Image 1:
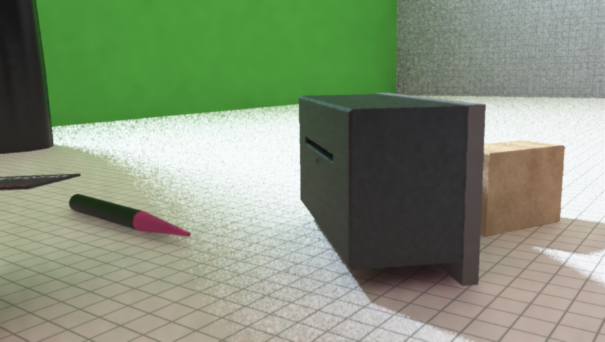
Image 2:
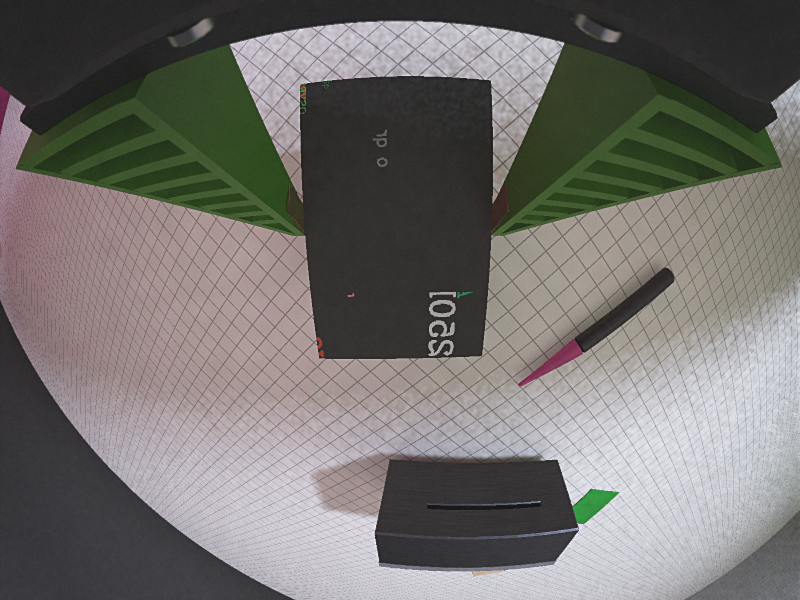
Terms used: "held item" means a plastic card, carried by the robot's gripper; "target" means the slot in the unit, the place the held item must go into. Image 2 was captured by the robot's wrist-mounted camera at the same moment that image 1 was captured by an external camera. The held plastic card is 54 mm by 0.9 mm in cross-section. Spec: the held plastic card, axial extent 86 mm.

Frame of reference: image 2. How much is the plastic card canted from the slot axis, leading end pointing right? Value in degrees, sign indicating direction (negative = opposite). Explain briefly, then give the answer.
Leading end at (400, 358)
50 mm back along its center line: (397, 199)
If it were straight, that would be at (397, 199)
The difference has a component of 0.0 px right
At about 3.51 px/mm, that's 0.0 / 3.51 = 0.0 mm
Its rear end leans asin(0.0 / 50) = 0° that way
Final answer: 0
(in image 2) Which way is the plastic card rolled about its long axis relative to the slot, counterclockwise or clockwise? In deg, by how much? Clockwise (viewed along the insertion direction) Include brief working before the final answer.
Across its leading end, its midline runs from (323, 358) to (477, 356)
Matched to the slot, that would run from (325, 353) to (479, 360)
So it's rolled about 7° counterclockwise
Final answer: Counterclockwise, 7 deg
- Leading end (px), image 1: (59, 180)
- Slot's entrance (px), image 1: (317, 148)
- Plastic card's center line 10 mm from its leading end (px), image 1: (22, 181)
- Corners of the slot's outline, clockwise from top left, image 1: (305, 137), (332, 155), (332, 163), (305, 142)
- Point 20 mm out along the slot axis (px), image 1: (264, 150)
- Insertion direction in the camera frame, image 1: [0.99, -0.04, 0.16]
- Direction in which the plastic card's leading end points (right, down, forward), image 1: [0.99, -0.04, 0.16]
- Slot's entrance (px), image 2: (485, 506)
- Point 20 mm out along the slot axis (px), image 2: (492, 482)
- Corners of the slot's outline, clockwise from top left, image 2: (427, 504), (540, 501), (541, 505), (427, 508)
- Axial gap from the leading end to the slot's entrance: 82.8 mm
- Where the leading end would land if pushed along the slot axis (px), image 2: (403, 503)
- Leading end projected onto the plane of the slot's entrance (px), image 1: (340, 167)
